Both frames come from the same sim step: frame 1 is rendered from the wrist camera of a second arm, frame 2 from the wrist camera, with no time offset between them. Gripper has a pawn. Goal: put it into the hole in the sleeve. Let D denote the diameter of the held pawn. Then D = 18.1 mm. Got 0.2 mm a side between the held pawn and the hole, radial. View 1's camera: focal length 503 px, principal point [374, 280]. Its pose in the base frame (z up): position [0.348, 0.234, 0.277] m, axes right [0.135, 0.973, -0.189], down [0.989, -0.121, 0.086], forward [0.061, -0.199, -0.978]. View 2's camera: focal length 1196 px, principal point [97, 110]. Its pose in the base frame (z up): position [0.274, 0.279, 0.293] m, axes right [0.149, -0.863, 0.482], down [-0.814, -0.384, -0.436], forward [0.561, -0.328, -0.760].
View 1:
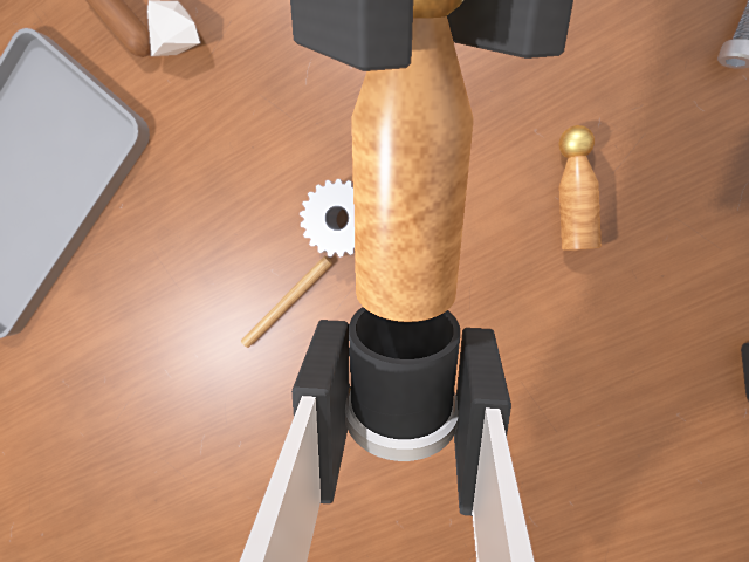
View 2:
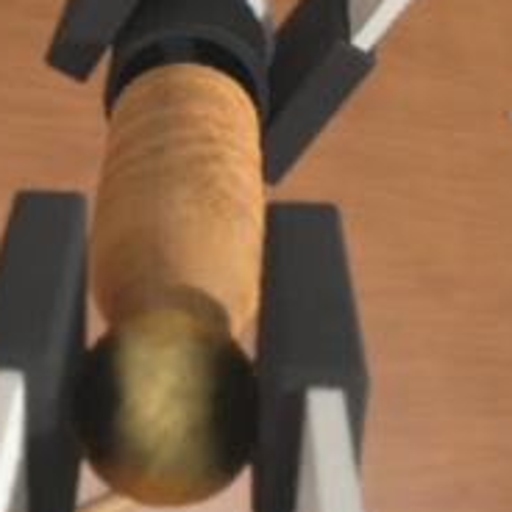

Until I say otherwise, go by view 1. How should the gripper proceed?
It's lined up and straight, so slide it straight in.
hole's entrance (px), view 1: [404, 327]
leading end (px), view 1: [405, 293]
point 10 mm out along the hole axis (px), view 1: [406, 282]
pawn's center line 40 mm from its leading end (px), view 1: [414, 55]
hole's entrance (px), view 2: [185, 102]
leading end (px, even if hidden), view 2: [183, 129]
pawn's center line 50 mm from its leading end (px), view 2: [167, 392]
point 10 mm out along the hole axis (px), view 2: [183, 138]
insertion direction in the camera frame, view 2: [0.09, -0.44, 0.90]
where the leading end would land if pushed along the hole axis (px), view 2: [185, 102]
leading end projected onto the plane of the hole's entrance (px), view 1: [404, 327]
